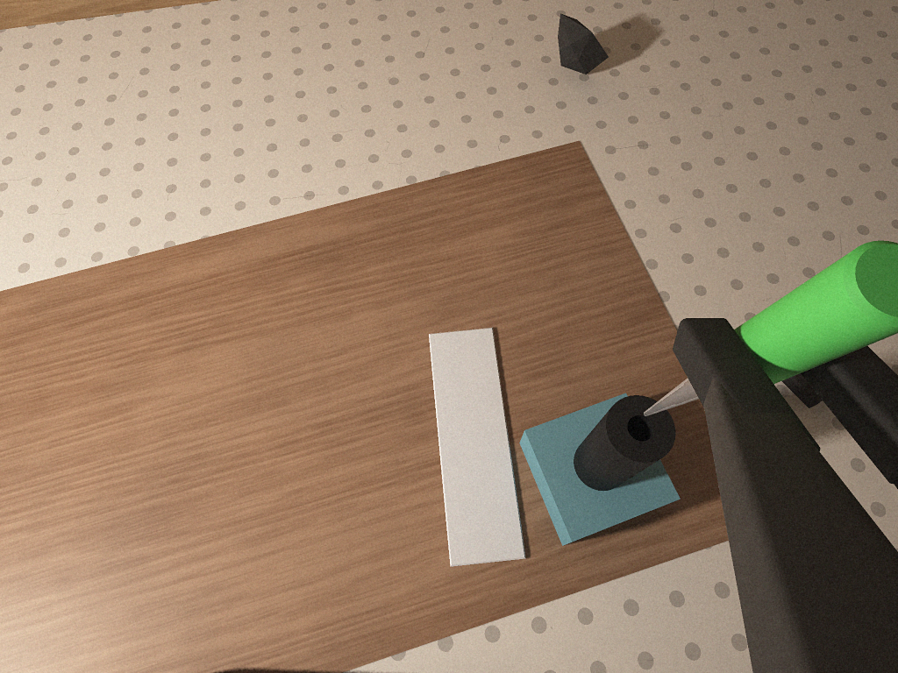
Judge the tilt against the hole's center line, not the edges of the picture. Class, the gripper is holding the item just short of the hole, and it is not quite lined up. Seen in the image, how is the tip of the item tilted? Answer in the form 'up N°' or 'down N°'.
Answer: up 6°

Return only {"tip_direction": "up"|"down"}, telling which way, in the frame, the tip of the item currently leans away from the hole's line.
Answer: {"tip_direction": "up"}

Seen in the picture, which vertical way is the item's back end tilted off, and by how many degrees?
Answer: Down, 6°

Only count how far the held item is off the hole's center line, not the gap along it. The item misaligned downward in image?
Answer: No

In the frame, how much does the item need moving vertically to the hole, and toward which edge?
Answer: 2.6 mm, toward the bottom edge

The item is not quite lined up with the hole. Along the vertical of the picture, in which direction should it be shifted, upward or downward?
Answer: Downward
